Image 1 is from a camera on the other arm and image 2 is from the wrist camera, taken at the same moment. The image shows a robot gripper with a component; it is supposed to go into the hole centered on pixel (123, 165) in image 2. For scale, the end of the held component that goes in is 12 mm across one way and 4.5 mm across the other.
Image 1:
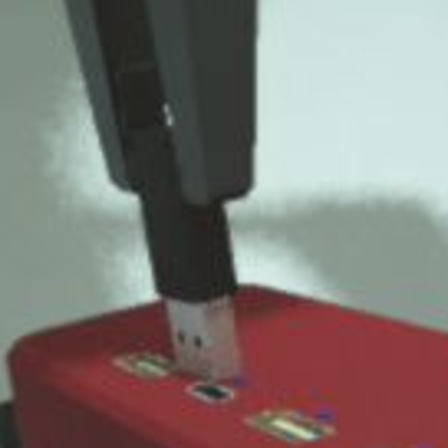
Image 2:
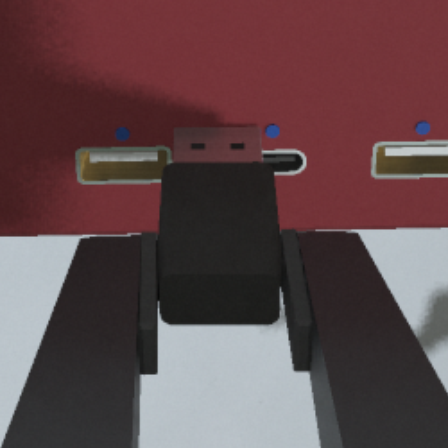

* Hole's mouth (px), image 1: (147, 364)
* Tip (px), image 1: (209, 372)
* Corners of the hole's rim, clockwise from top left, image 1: (116, 361), (144, 354), (178, 368), (150, 376)
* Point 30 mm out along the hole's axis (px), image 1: (116, 178)
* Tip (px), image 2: (217, 140)
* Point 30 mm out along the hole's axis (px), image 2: (116, 293)
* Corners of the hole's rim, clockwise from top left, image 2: (79, 151), (167, 149), (167, 179), (81, 180)
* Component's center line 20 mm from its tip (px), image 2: (218, 218)
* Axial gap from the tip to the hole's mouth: 0 mm
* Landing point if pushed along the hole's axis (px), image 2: (217, 139)
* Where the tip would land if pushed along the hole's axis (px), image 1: (209, 374)

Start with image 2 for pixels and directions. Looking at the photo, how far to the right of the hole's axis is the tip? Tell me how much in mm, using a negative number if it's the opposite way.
13

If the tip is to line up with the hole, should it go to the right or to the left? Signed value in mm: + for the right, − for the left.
-13

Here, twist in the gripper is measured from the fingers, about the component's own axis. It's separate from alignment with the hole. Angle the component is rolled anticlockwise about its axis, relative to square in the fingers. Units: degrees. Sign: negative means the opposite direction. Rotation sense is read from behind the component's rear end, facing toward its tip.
0

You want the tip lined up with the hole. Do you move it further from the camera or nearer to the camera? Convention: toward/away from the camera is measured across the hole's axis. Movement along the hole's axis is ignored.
Further

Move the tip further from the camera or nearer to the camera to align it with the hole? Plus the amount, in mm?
4 mm further

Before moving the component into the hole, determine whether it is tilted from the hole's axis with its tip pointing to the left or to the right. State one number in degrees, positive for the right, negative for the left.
2

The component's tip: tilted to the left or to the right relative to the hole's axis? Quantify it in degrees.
2° right
